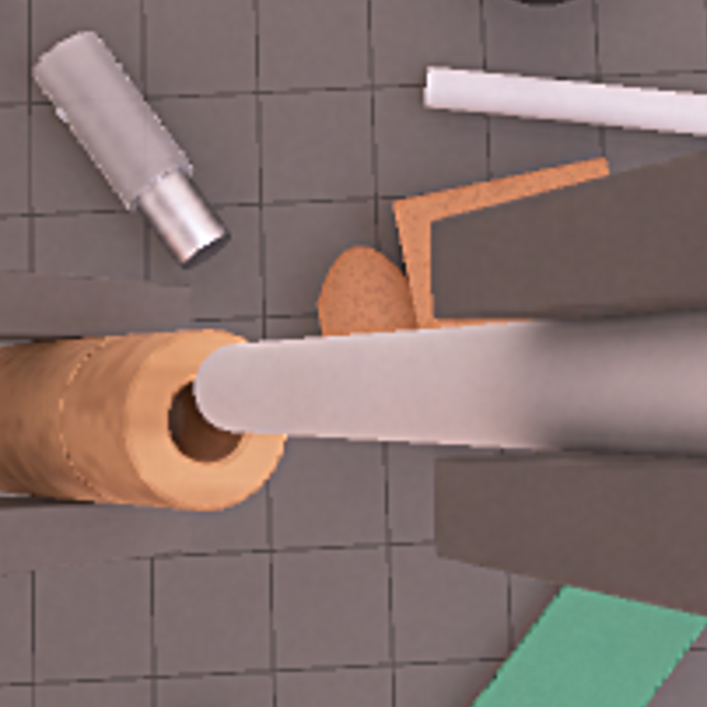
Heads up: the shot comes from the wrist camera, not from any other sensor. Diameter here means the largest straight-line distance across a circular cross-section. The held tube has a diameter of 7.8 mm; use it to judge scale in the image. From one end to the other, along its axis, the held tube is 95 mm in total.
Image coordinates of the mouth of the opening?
(210, 419)
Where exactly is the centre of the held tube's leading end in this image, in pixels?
(237, 387)
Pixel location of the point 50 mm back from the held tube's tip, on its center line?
(460, 385)
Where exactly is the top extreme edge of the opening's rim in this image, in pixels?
(210, 376)
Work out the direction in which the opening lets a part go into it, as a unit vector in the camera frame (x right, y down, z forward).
[-0.59, 0.05, 0.80]
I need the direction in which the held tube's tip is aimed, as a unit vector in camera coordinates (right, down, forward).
[-0.44, 0.05, 0.90]
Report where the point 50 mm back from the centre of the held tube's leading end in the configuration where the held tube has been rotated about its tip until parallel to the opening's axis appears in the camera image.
(577, 380)
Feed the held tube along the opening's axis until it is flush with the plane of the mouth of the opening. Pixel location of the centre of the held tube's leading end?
(178, 389)
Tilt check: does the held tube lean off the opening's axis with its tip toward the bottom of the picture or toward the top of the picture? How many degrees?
0 degrees
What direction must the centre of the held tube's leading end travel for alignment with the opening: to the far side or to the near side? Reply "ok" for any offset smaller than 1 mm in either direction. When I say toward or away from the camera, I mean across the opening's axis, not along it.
Far side
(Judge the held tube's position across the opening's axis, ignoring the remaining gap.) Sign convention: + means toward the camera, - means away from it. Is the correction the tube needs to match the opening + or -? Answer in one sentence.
The correction is -.
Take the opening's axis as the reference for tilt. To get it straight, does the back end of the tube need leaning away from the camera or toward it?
Away from the camera
